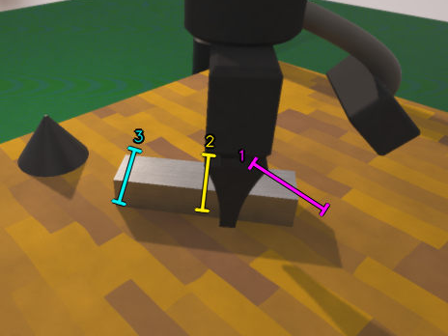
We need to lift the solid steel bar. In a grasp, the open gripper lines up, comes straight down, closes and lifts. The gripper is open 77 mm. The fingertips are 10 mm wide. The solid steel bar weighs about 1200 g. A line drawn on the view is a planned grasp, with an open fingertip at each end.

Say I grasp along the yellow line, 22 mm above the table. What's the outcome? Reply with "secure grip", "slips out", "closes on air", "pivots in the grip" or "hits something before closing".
secure grip
